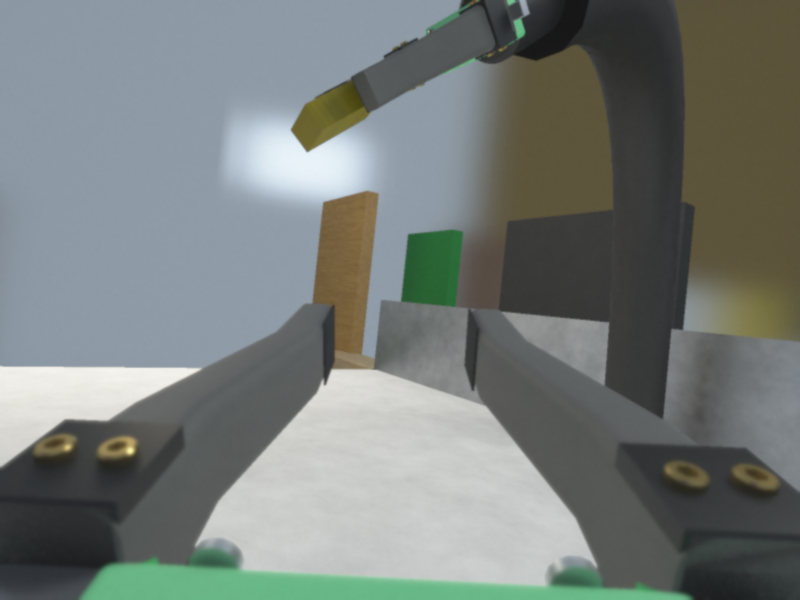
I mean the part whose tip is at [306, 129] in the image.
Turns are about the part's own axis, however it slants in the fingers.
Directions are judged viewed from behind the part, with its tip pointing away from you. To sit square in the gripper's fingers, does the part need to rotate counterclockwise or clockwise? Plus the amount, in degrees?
Counterclockwise, 16.9°
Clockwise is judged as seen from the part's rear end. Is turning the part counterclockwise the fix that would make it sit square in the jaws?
Yes
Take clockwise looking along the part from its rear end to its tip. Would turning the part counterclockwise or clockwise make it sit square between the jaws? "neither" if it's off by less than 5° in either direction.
Counterclockwise
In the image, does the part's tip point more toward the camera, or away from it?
Toward
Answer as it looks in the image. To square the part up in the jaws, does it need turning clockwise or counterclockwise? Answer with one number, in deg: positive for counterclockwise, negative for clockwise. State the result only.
-16.9
